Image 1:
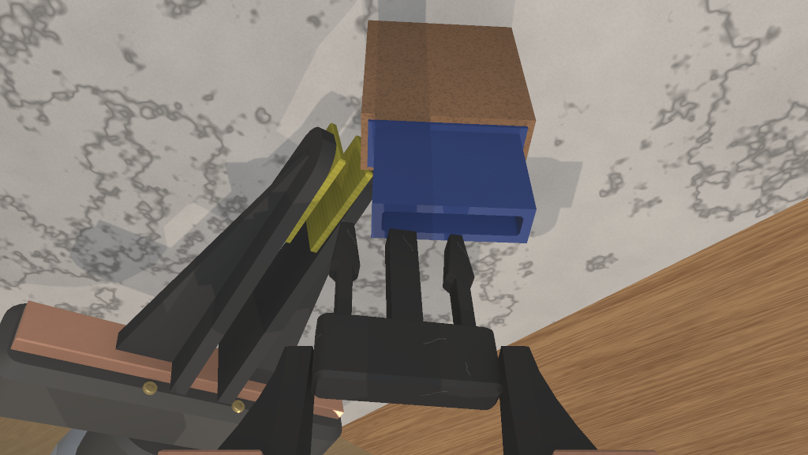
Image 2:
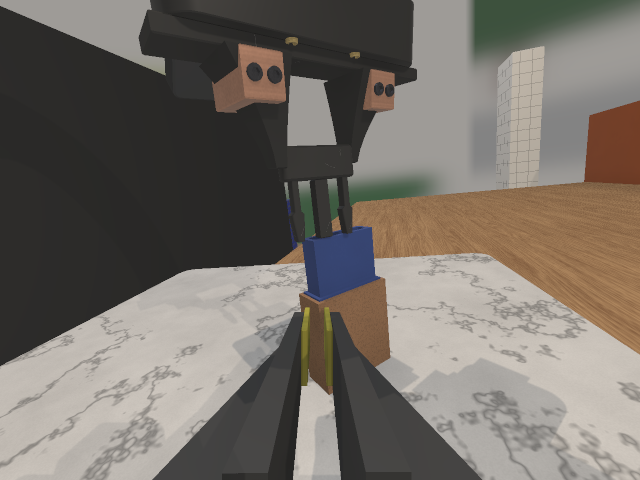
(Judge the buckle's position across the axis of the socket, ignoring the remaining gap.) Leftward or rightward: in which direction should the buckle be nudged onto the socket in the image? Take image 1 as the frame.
Rightward
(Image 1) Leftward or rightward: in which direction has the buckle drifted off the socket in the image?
Leftward
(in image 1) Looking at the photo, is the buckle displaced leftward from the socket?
Yes
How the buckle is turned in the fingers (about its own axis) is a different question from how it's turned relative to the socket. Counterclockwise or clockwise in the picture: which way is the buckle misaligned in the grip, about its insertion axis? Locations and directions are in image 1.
clockwise
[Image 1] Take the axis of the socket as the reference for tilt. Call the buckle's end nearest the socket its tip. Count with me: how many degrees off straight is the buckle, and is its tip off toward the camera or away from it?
2 degrees, away from the camera.
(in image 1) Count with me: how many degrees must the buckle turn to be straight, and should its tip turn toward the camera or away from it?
2 degrees, toward the camera.
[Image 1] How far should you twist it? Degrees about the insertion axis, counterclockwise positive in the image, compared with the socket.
+8
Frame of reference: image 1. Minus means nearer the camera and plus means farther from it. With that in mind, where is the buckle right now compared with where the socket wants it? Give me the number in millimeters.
+3.5 mm
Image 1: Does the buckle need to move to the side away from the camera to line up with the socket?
No
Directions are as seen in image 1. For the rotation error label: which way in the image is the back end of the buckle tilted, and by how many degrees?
Right, 2°
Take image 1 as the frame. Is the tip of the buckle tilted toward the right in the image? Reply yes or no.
no
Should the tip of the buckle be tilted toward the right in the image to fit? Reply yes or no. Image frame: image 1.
yes
